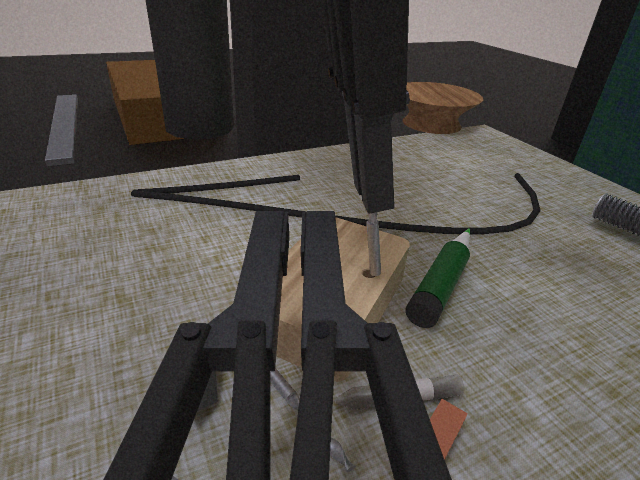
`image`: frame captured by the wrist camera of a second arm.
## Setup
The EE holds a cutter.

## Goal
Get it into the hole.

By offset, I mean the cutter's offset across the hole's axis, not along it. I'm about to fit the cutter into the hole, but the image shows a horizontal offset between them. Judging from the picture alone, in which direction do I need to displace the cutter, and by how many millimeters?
Left, 3 mm.

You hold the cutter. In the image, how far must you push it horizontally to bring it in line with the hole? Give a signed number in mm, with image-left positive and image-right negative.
+3 mm

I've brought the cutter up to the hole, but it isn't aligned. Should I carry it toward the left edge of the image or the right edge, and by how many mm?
The left edge, 3 mm

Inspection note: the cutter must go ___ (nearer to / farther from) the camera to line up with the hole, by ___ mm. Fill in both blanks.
Farther from, 2 mm

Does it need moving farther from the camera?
Yes.

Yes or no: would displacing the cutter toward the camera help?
No

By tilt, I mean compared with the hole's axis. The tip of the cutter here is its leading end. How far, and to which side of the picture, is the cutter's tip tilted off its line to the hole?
10° to the right
